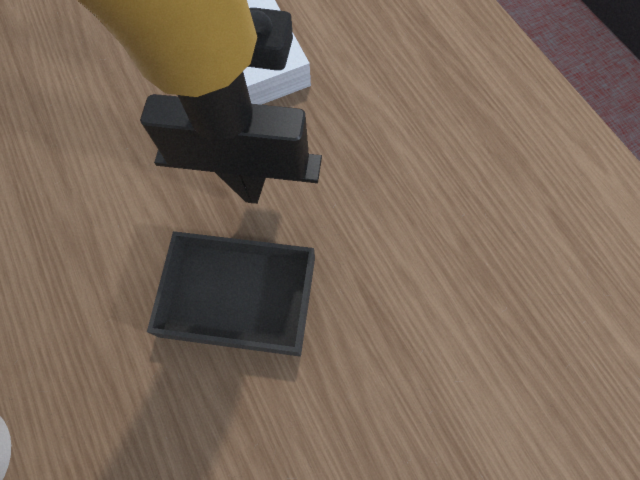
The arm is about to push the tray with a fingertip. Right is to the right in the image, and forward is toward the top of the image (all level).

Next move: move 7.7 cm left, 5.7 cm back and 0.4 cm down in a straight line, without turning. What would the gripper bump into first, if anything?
The tray
